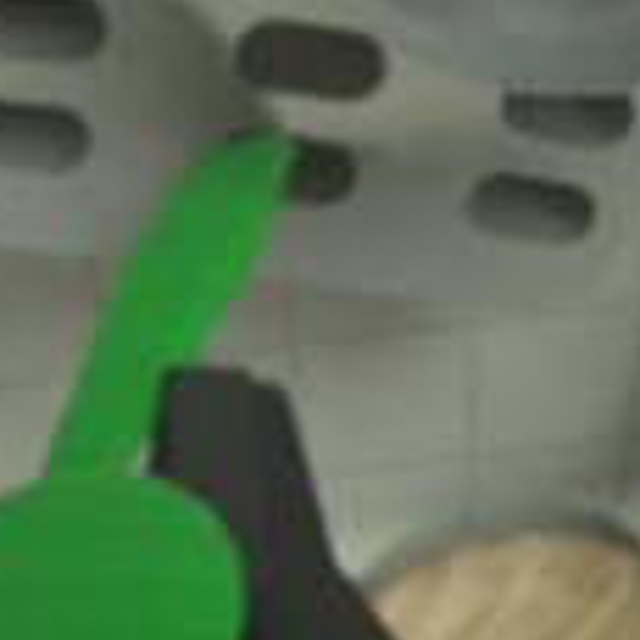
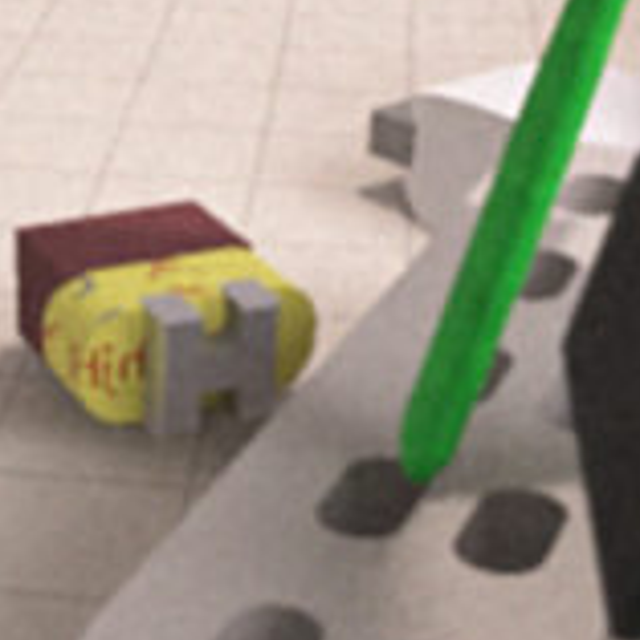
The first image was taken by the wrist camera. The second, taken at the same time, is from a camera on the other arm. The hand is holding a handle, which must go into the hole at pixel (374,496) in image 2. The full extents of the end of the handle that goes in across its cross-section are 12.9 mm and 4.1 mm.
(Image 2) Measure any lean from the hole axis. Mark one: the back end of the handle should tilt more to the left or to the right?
left
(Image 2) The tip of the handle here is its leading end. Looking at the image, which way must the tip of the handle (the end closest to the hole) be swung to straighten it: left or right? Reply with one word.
right
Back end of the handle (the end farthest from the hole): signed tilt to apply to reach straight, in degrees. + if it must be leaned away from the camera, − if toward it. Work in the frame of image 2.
-12°
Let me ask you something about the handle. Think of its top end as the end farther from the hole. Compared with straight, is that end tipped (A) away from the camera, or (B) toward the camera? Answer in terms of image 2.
A
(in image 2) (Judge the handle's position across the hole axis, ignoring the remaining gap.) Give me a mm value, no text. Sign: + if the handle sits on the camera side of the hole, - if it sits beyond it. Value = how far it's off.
-5
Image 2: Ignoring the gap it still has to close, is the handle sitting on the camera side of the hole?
No
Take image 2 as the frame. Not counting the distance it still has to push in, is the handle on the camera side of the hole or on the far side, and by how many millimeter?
On the far side, 5 mm.
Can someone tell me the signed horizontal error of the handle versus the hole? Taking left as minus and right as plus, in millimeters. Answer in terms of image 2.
+4 mm
